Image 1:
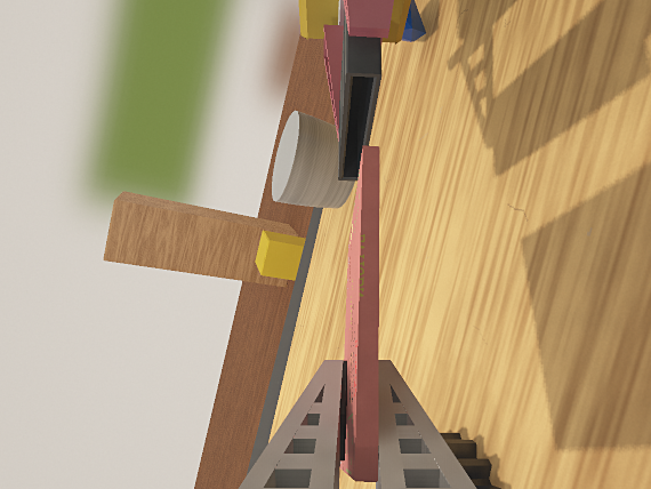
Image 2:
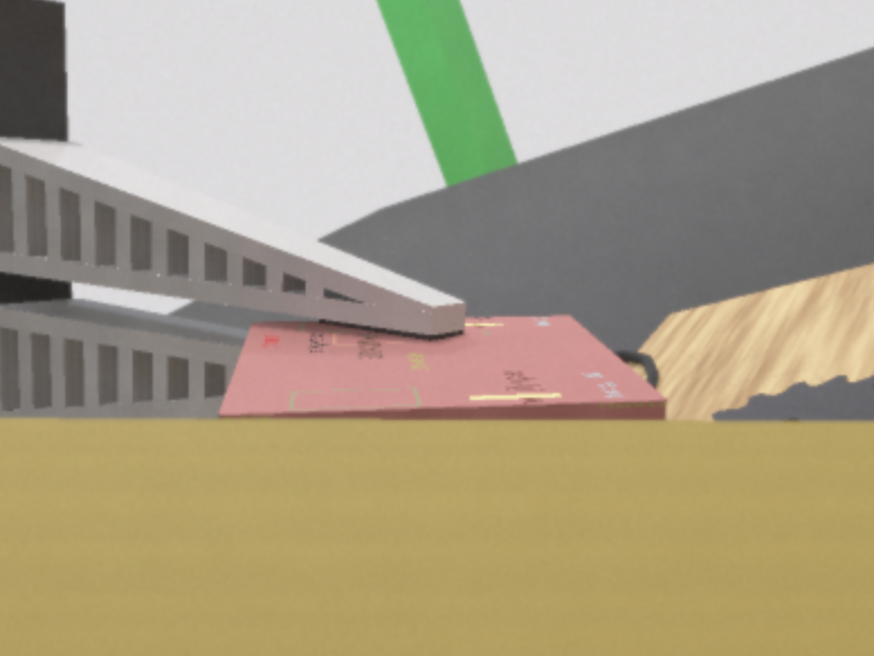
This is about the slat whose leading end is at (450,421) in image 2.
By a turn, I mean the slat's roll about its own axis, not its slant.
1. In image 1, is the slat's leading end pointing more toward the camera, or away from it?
away
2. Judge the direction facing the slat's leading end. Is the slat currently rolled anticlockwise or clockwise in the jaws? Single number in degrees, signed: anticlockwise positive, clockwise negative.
+4
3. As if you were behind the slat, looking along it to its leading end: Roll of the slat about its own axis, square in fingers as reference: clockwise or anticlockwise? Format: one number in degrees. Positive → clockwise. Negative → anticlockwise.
+4
